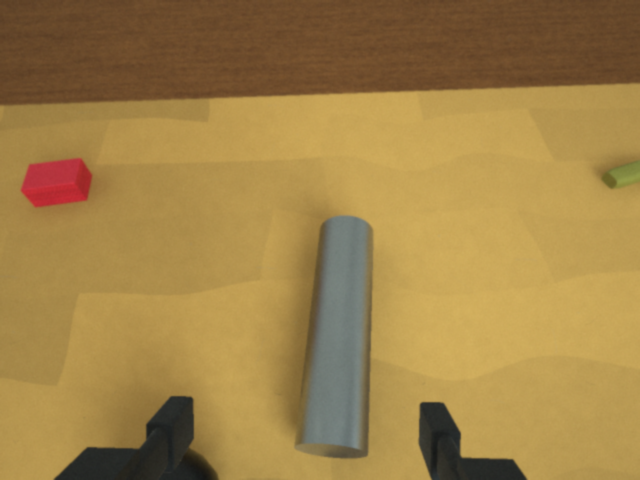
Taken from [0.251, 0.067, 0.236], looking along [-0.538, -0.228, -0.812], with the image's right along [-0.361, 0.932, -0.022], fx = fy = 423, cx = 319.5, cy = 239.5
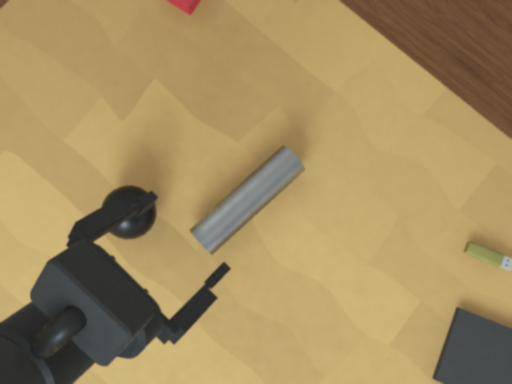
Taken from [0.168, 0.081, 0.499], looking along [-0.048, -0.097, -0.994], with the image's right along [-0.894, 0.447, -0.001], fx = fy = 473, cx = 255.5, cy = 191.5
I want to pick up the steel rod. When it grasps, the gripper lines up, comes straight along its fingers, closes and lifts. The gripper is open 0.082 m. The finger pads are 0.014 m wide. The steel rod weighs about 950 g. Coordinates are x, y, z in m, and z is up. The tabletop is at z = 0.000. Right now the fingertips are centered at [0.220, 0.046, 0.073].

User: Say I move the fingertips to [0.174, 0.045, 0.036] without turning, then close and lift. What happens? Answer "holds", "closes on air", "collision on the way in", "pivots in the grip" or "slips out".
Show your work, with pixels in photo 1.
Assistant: Open fingertips: [261, 342] and [427, 345]
Their height above the table: 0.036 m
Way in: clear.
The fingers overlap it by 0.004 m from their tips.
They meet a corner or a slope.
That's too steep for friction to hold.
Answer: slips out
